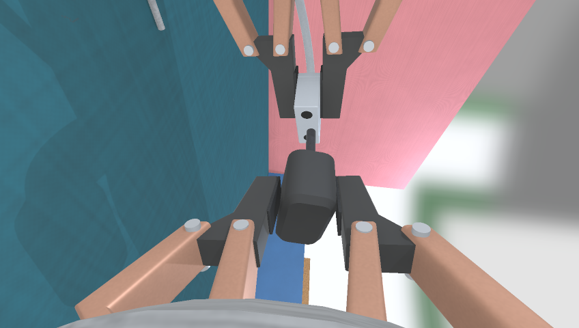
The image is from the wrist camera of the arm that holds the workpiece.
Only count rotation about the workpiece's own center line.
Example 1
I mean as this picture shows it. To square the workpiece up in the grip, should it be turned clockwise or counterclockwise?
Counterclockwise
